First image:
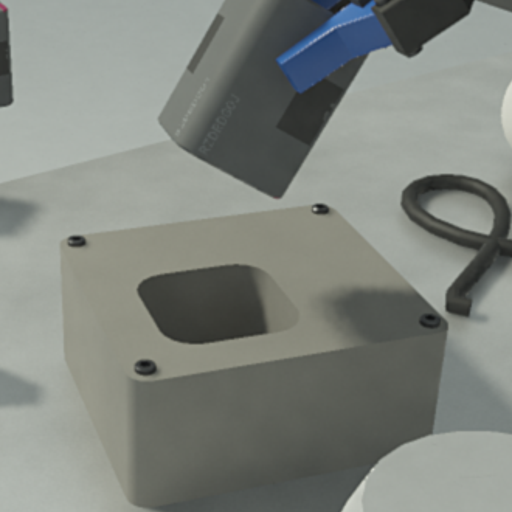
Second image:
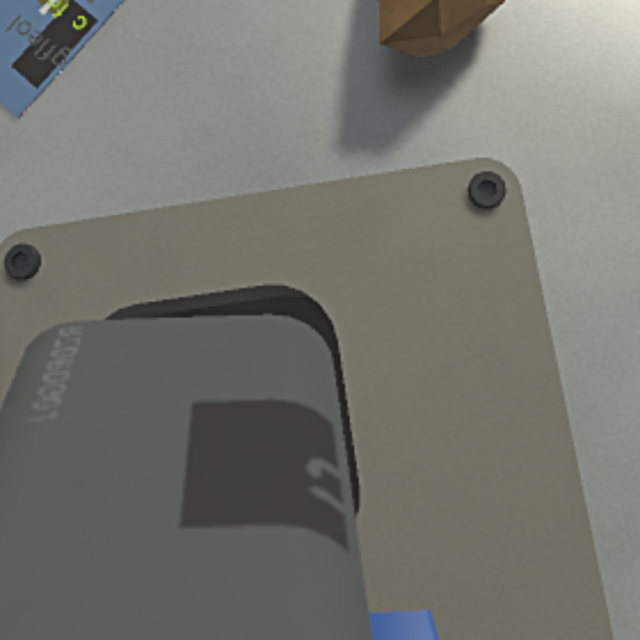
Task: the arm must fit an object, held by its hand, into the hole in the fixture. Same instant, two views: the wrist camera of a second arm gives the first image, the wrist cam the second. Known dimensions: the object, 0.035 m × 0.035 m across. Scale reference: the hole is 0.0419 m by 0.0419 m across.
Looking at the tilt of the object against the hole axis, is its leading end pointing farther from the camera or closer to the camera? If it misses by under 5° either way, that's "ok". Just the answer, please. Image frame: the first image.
closer

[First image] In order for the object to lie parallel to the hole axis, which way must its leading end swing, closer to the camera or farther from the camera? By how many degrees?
15° farther

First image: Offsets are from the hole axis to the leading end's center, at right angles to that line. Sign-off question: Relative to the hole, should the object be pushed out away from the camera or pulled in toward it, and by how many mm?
In toward the camera, 4 mm

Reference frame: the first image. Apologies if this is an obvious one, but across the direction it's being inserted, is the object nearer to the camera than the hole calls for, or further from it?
further

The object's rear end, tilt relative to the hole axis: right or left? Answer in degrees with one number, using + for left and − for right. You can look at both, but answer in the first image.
-28

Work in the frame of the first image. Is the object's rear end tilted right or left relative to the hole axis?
right

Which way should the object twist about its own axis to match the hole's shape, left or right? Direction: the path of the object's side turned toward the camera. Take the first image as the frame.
right
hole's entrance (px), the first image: (217, 301)
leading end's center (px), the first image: (217, 159)
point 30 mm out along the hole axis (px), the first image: (220, 208)
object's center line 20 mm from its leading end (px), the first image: (254, 96)
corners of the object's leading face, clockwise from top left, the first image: (154, 117), (251, 169), (283, 204), (179, 148)
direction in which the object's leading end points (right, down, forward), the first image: [-0.50, 0.83, 0.23]
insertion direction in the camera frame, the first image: [-0.01, 0.87, 0.50]
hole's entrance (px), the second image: (215, 430)
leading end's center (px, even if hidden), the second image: (181, 451)
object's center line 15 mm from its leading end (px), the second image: (171, 544)
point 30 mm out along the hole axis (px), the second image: (173, 445)
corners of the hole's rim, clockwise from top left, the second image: (73, 313), (328, 275), (370, 558), (96, 592)
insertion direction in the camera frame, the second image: [0.12, 0.25, 0.96]
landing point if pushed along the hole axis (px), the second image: (239, 427)
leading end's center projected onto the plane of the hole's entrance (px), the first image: (212, 295)
